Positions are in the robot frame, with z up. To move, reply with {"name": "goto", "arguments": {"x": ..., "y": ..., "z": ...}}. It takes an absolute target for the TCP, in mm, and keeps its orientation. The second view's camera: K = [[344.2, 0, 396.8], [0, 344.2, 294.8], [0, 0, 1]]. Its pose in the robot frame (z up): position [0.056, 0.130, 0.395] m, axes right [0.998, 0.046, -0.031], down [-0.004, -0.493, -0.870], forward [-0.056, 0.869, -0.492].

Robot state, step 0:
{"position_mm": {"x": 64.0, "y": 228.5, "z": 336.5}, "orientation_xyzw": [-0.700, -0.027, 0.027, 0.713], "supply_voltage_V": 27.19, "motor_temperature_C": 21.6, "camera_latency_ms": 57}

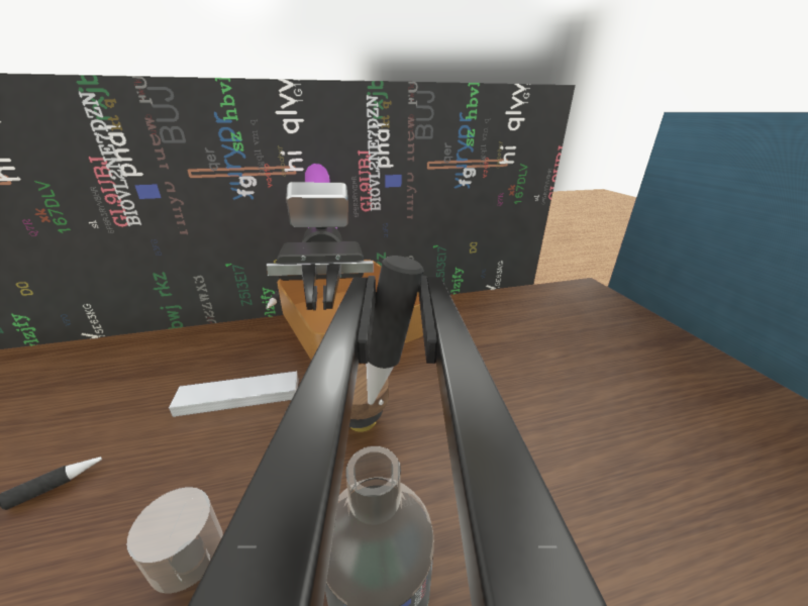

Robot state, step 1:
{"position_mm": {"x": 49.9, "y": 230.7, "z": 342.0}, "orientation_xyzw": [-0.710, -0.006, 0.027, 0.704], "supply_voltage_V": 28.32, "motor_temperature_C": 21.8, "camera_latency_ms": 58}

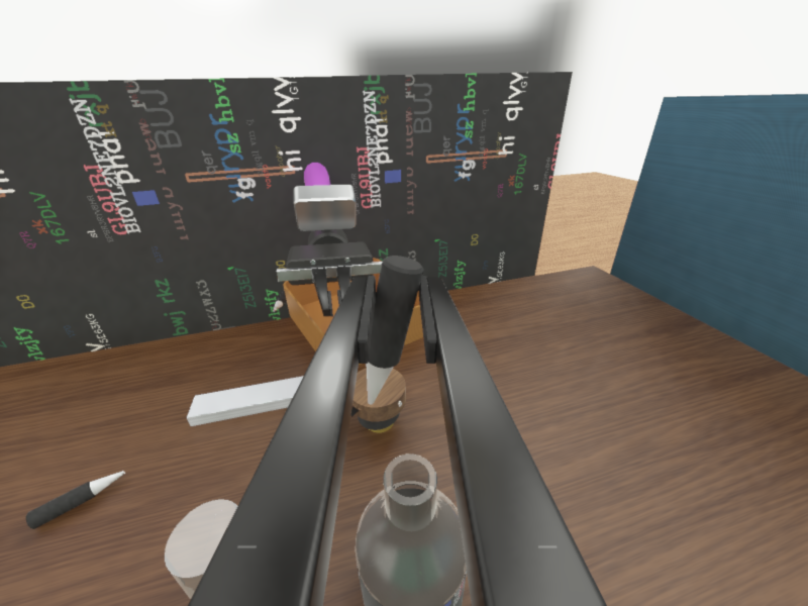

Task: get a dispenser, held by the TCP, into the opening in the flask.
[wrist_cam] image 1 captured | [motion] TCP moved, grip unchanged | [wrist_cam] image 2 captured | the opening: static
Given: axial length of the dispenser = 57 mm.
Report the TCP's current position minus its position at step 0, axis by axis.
{"x": -14.1, "y": 2.2, "z": 5.5}

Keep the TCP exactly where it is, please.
{"name": "goto", "arguments": {"x": 49.9, "y": 230.7, "z": 342.0}}
